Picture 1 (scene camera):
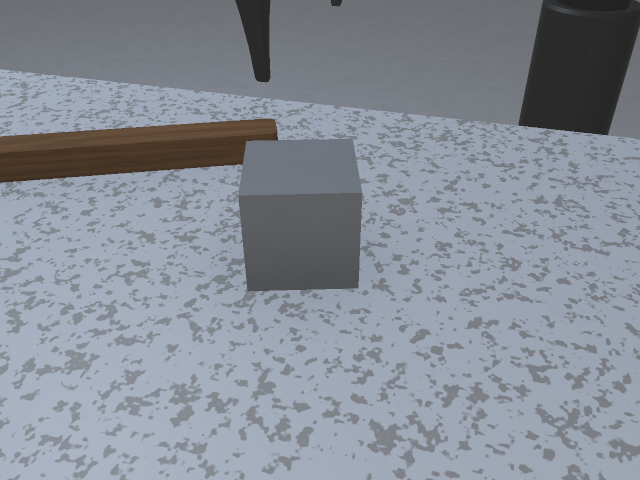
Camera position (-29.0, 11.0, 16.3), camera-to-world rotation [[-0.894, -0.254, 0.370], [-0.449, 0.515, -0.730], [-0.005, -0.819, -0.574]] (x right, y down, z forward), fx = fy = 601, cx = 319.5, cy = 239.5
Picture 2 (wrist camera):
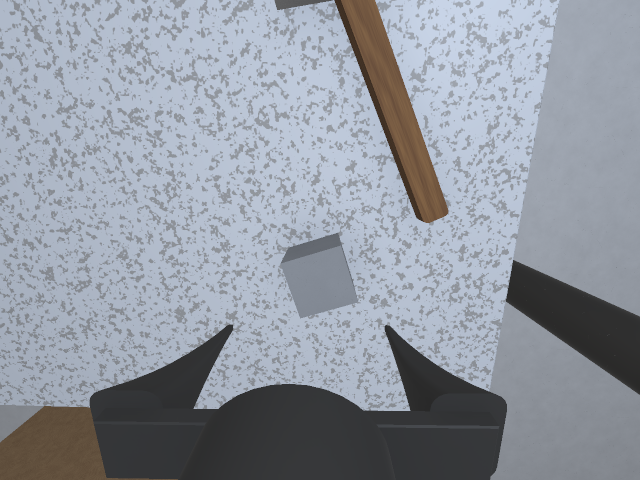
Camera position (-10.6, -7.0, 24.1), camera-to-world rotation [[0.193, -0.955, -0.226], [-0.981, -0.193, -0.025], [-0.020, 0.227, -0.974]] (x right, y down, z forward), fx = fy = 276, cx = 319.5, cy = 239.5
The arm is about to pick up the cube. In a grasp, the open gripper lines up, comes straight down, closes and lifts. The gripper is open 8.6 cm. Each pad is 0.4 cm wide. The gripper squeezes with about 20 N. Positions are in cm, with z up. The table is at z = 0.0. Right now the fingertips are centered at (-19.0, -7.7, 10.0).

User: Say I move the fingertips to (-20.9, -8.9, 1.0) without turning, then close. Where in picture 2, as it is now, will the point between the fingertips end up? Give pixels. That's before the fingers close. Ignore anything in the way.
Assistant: (323, 294)

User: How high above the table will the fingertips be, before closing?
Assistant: 1.0 cm

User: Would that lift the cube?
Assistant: No.

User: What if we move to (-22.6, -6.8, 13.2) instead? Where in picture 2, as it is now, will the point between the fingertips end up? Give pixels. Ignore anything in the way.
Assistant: (272, 423)

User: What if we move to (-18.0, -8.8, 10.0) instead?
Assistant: (330, 314)

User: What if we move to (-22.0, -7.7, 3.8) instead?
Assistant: (306, 318)

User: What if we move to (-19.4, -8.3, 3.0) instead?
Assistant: (319, 287)

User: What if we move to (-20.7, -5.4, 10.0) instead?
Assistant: (263, 345)

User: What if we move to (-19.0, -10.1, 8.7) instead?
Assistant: (348, 323)

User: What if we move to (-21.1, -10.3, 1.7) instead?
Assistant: (339, 302)

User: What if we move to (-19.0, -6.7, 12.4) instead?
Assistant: (284, 350)
